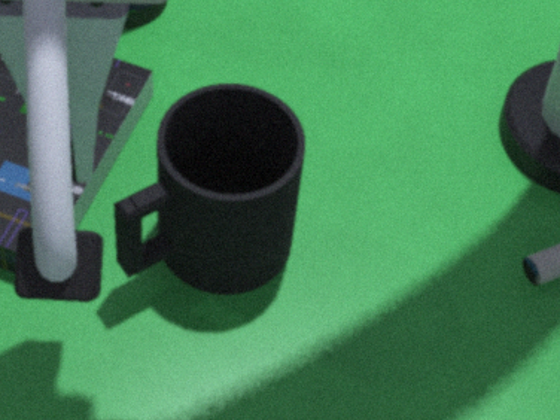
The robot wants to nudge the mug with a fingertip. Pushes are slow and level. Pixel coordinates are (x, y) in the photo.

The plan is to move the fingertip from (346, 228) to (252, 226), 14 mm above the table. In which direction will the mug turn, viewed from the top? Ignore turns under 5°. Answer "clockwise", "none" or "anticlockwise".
none
